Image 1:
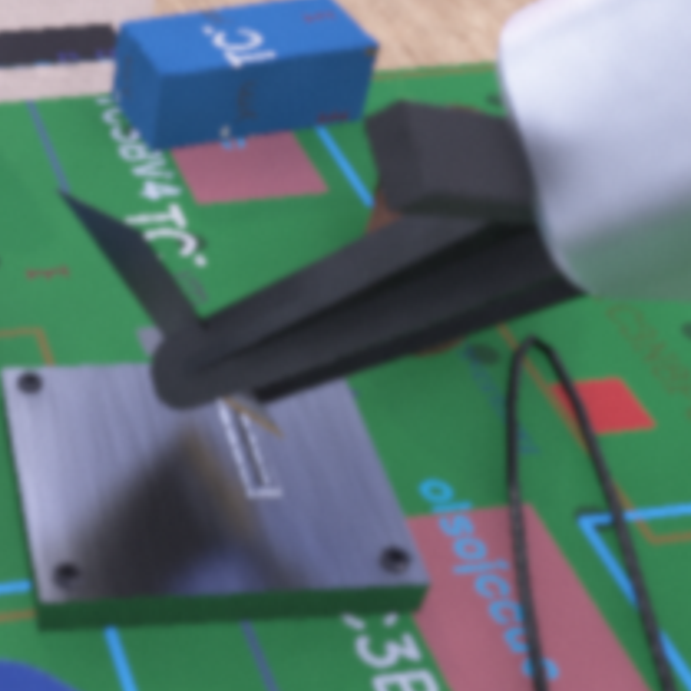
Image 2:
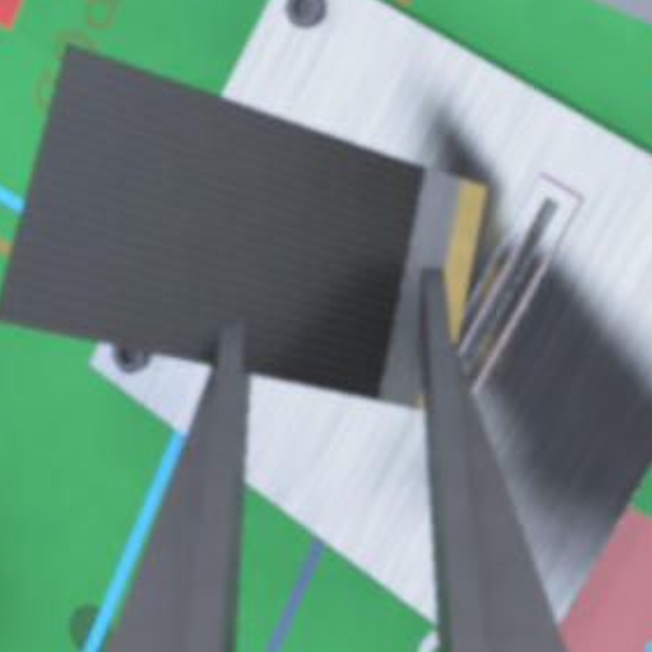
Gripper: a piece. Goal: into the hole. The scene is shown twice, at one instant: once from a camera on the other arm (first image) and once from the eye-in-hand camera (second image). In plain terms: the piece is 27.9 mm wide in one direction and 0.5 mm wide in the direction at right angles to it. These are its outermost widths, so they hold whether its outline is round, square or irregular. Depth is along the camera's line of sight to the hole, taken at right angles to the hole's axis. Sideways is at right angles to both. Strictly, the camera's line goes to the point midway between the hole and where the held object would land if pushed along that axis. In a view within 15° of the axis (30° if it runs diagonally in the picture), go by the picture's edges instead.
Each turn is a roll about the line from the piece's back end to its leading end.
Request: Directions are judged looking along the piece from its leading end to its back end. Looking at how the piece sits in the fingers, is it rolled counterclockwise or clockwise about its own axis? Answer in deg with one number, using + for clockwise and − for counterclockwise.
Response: -19
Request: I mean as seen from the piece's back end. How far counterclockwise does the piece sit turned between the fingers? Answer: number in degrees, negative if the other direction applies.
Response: -19
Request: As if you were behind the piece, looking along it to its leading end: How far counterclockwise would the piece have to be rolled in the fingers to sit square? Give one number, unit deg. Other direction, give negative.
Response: 19
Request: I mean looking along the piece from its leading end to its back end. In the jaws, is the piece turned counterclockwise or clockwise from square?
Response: Counterclockwise
